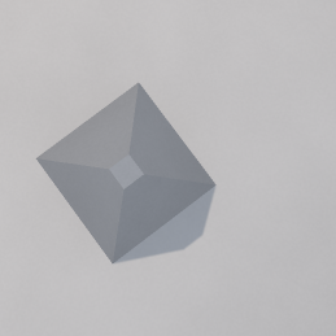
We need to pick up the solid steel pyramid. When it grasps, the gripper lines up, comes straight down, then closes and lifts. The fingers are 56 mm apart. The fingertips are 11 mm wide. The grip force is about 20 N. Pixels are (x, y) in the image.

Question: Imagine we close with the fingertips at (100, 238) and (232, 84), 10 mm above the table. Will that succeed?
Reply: No.
